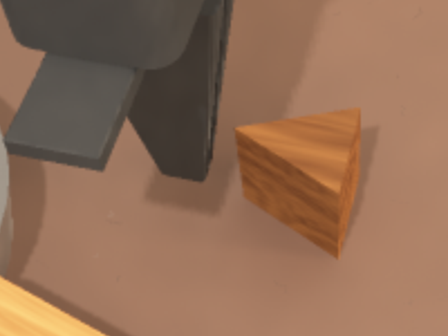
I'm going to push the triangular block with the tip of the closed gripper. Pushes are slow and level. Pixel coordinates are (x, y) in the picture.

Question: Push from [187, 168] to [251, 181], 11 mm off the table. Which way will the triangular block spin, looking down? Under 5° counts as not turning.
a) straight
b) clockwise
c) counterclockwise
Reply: a
